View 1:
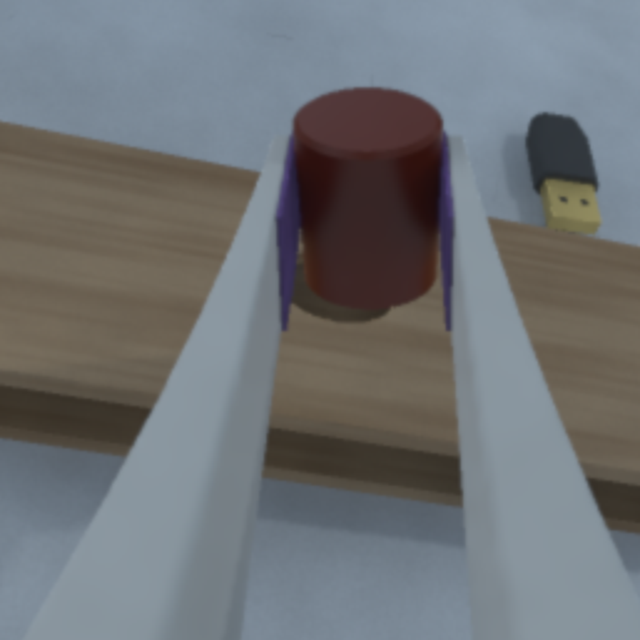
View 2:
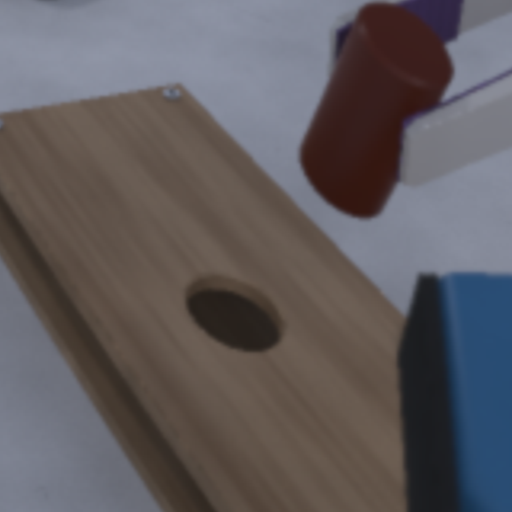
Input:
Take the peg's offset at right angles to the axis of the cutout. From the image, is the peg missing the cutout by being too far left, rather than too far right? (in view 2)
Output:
No
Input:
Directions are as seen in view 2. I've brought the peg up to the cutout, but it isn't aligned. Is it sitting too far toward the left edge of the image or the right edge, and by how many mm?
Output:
The right edge, 14.3 mm
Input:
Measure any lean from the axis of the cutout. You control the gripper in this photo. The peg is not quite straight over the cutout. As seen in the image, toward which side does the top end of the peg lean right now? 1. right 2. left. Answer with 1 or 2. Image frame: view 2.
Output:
1
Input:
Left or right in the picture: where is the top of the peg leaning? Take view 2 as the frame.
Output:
Right
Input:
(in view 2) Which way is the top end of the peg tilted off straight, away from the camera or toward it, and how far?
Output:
Toward the camera, 12 degrees
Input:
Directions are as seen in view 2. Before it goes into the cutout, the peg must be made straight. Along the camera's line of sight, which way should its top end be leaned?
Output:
Away from the camera
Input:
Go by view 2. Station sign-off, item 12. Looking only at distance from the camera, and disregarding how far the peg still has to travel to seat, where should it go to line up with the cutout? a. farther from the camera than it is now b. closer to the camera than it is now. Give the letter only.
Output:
b
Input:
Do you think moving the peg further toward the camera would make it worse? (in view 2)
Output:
No
